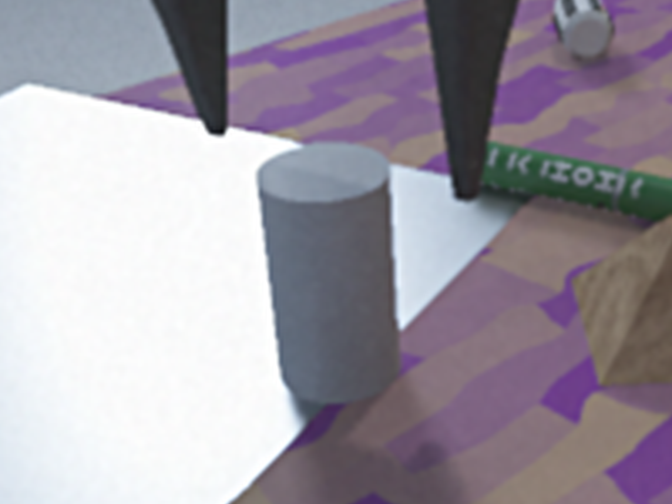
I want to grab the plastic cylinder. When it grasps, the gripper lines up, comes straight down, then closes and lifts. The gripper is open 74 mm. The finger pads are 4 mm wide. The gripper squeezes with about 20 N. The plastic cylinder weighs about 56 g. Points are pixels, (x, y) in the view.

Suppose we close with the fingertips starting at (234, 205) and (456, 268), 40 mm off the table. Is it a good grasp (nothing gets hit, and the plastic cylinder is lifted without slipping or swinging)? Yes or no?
Yes
